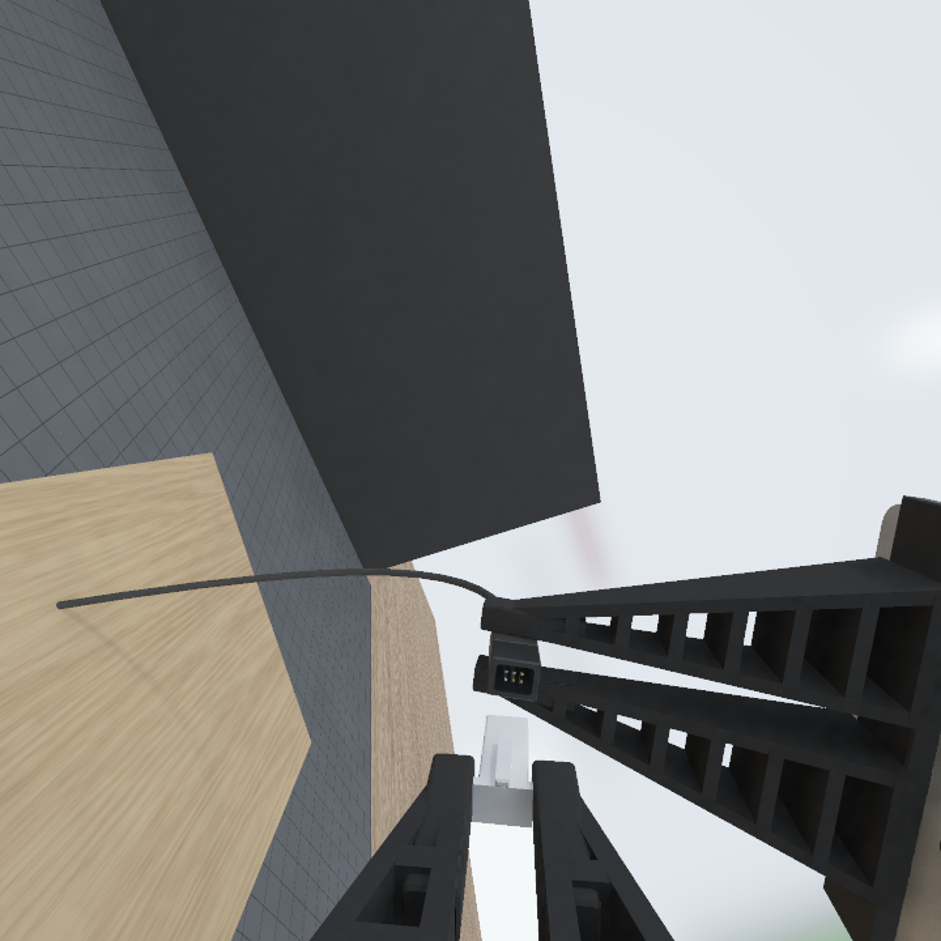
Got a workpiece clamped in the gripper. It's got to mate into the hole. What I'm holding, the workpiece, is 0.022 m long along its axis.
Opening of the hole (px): (514, 679)
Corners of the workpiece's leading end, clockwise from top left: (486, 713), (528, 717), (527, 745), (485, 742)
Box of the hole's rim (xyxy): [493, 663, 534, 695]
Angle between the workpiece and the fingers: 1.8 degrees
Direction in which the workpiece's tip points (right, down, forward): [0.11, -0.08, 0.99]
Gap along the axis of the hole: 0.0189 m
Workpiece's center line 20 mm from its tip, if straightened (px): (508, 798)
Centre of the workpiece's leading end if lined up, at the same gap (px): (516, 725)
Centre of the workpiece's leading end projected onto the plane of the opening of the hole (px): (505, 683)

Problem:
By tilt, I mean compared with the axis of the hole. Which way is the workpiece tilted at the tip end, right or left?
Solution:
Right

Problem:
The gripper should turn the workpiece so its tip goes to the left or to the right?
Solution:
So the tip goes to the left.

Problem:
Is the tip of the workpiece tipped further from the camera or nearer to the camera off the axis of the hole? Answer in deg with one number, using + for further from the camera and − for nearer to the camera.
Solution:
0.7

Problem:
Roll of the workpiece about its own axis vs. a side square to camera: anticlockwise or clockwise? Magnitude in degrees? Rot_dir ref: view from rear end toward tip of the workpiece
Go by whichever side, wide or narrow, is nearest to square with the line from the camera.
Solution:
Anticlockwise, 2.1 degrees

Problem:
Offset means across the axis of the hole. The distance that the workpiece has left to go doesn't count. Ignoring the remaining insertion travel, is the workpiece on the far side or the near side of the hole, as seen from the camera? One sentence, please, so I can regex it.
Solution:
It is on the far side.

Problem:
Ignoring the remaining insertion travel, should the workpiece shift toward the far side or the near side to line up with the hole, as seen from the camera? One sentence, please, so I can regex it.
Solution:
It should shift toward the near side.

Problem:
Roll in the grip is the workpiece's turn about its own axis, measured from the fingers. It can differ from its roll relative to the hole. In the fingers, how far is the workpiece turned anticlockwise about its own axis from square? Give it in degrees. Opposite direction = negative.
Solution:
0.0

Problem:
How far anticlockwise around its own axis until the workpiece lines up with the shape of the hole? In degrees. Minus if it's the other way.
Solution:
-6.0

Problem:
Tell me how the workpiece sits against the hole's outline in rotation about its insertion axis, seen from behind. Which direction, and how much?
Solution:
Counterclockwise, 6.0 degrees
